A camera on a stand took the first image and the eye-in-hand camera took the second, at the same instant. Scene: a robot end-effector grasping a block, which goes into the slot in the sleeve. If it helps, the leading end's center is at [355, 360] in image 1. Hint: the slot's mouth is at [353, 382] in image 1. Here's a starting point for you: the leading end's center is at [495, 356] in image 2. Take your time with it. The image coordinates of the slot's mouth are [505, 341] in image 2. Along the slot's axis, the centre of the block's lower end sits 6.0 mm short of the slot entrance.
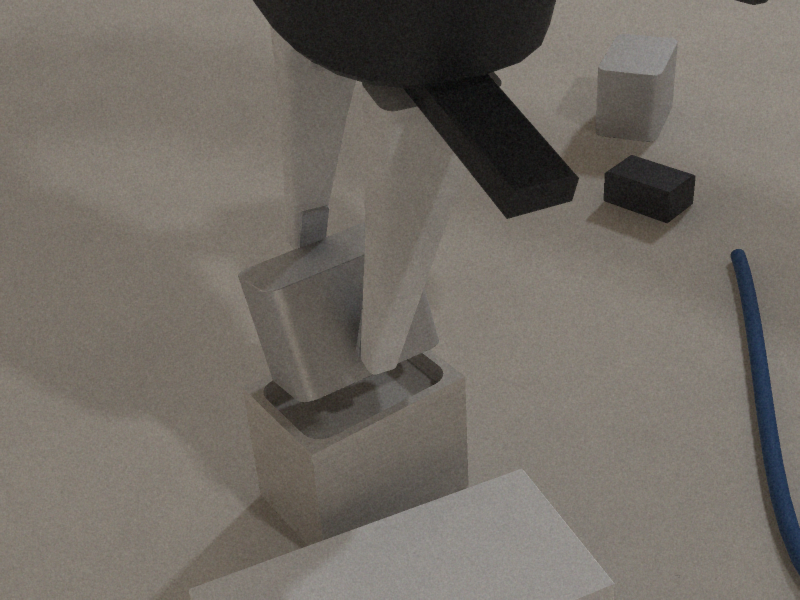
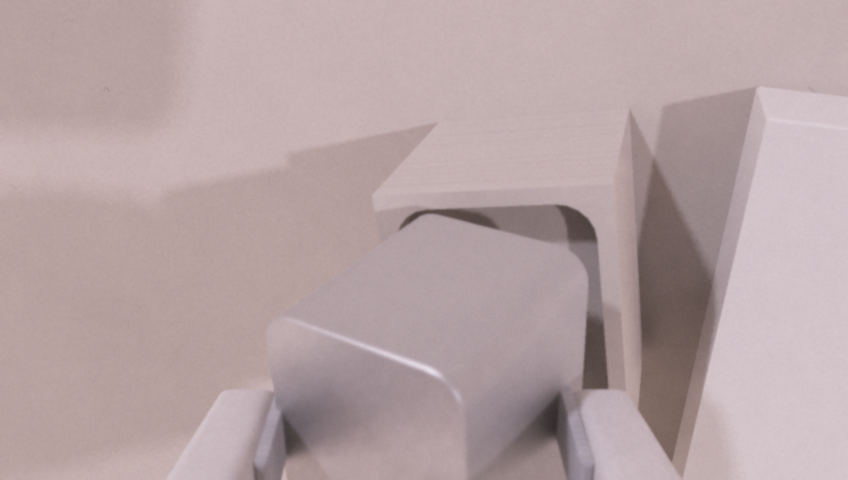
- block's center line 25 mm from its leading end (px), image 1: [326, 266]
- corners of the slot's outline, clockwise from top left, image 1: [255, 388], [387, 326], [451, 375], [315, 445]
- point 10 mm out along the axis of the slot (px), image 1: [350, 349]
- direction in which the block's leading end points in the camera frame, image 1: [0.26, 0.91, 0.33]
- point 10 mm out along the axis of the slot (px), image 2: [491, 380]
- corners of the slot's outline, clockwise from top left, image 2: [390, 211], [594, 202], [614, 464], [432, 456]
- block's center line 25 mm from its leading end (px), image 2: [385, 469]
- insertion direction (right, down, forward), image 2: [0.27, -0.40, 0.88]
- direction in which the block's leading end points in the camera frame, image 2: [0.55, -0.41, 0.73]
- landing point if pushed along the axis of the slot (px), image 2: [503, 334]
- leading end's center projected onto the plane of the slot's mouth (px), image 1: [357, 379]
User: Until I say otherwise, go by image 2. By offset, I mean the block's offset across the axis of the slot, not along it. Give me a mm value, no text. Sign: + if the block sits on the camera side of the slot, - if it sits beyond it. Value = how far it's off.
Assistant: 1.0
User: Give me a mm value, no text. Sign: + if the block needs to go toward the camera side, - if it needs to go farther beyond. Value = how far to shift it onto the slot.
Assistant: -1.0
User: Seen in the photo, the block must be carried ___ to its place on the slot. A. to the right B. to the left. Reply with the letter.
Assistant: A
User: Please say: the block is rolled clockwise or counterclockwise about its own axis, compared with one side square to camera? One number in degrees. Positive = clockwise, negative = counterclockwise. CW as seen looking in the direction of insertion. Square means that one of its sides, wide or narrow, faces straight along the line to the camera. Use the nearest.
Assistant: -34
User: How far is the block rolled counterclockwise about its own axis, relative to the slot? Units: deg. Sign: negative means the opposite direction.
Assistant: -8
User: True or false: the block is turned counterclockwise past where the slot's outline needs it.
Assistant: False
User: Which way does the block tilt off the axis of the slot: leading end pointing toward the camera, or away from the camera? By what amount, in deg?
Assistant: toward, 9°
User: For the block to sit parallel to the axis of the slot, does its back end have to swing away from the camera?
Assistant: no
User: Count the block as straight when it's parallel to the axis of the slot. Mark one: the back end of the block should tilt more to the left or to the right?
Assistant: right
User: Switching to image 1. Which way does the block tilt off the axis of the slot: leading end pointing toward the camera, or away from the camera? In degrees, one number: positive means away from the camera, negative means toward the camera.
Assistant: -15
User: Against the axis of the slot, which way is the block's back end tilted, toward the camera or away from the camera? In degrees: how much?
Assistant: away, 15°
